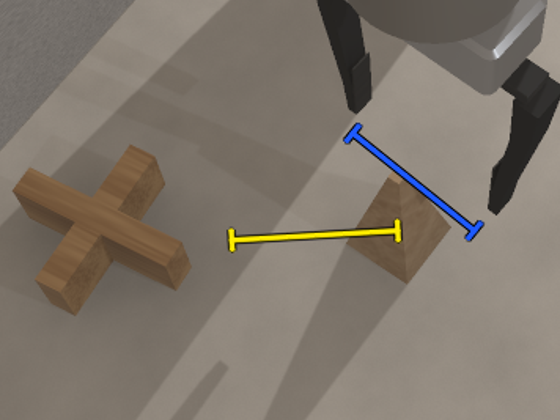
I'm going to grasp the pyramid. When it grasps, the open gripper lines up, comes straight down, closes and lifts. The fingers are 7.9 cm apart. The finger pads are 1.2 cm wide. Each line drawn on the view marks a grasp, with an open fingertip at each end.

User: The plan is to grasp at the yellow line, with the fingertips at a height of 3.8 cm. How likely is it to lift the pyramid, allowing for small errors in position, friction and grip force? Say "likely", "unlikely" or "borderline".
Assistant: unlikely
